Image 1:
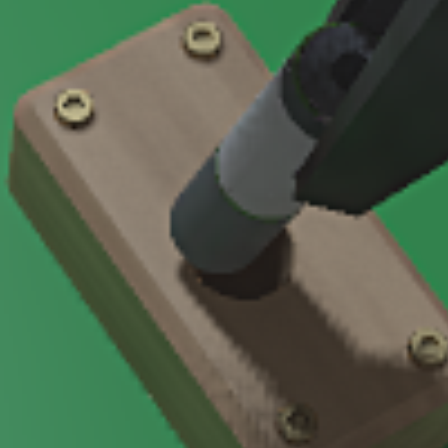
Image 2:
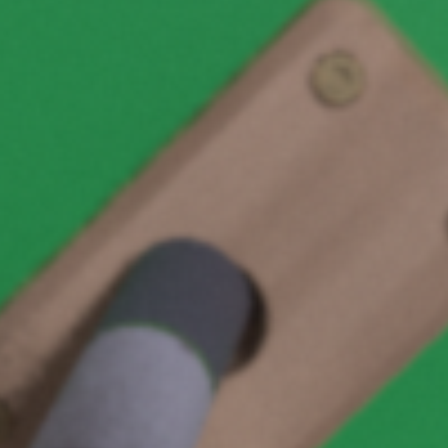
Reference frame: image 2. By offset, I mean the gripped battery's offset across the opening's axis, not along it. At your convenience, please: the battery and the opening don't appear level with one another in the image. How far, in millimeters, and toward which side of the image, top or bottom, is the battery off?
Toward the top, 3.3 mm
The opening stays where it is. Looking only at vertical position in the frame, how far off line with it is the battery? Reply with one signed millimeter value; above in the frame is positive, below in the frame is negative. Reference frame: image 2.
+3.3 mm
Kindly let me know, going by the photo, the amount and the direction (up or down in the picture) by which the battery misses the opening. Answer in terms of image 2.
Up, 3.3 mm
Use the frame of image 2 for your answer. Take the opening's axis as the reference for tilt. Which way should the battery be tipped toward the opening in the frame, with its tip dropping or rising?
dropping
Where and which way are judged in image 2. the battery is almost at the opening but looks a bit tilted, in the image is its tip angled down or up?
its tip is angled up.
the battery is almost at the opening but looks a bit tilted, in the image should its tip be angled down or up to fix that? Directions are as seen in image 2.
its tip should be angled down.
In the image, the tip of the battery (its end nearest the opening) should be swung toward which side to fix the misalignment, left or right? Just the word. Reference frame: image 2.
left
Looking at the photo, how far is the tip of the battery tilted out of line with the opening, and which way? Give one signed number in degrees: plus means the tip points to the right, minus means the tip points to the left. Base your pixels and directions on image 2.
7°
